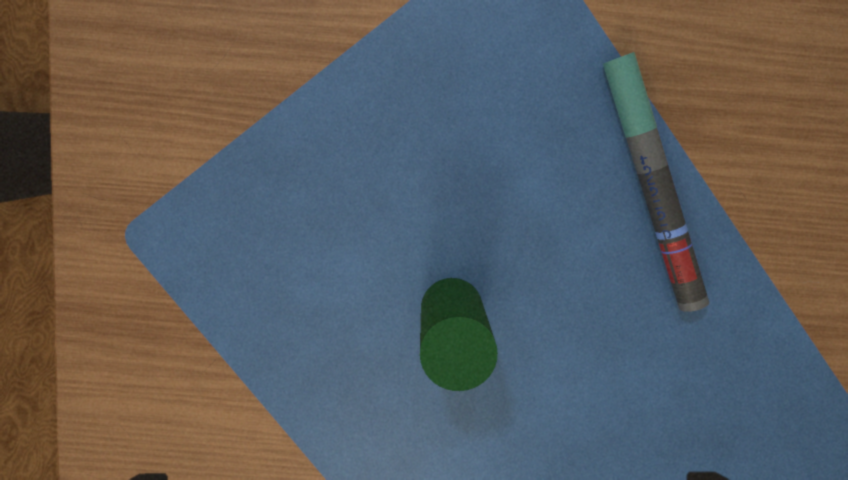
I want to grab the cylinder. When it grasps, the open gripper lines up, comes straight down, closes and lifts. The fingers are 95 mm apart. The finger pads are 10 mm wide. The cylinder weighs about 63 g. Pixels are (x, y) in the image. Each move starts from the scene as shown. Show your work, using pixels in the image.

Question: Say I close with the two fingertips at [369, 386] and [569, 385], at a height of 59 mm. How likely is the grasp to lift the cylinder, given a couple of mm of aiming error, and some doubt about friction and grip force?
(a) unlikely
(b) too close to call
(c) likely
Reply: Way in: clear.
The fingers overlap it by 14 mm from their tips.
They only catch its edge, so the first finger pushes it aside.
Answer: a

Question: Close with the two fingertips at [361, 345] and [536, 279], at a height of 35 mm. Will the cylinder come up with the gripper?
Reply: Way in: clear.
The fingers overlap it by 39 mm from their tips.
Width at the pads: 34 mm
Once gripped, the pads press on it head-on.
Weight: about 63 g
Center of mass: [454, 328], 8 mm horizontally from the middle of where it's gripped
The pads can hold that.
Answer: Yes.

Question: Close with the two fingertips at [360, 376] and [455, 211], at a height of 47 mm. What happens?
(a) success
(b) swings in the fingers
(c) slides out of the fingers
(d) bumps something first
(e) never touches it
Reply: Way in: clear.
Between the pads: nothing. They close 8 mm to the side of it.
Answer: e
